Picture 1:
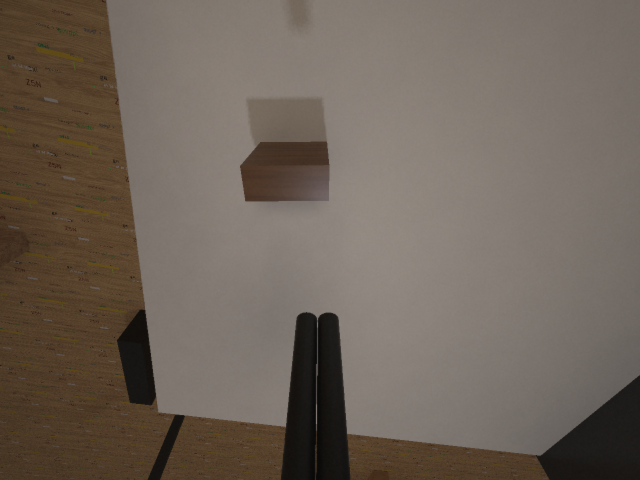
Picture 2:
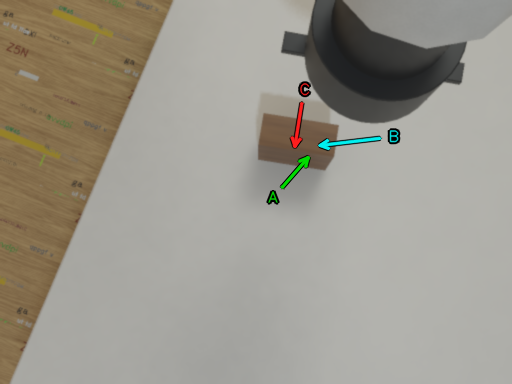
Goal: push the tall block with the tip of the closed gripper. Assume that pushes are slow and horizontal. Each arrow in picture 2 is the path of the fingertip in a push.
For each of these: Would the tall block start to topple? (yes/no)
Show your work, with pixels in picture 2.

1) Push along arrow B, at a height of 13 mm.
Center of mass: (296, 143)
Path: (379, 138) to (320, 145)
The push is 13 mm up, and the edge of the base is 36 mm past the center of mass.
Tipping takes table friction over about 2.8, and most tables have less.
Answer: no
